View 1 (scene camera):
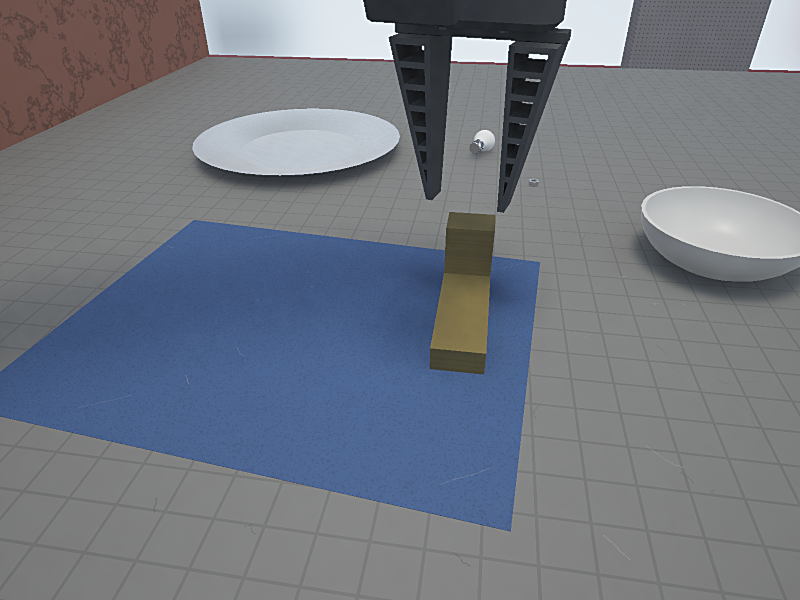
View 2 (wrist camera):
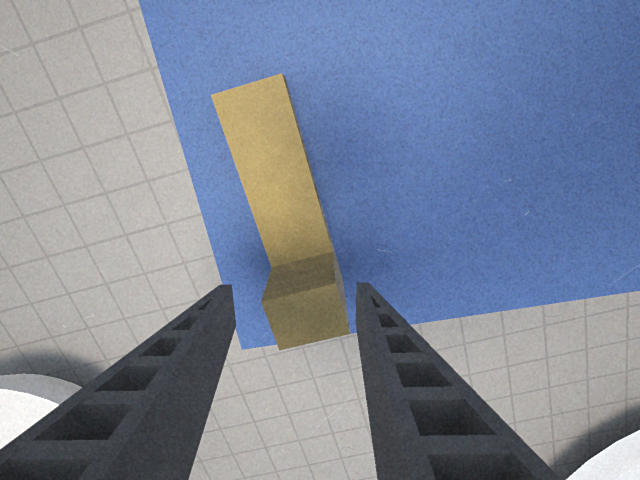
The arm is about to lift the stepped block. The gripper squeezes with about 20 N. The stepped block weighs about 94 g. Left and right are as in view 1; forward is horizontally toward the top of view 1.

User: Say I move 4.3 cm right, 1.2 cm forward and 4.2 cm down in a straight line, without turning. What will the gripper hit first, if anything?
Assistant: The stepped block
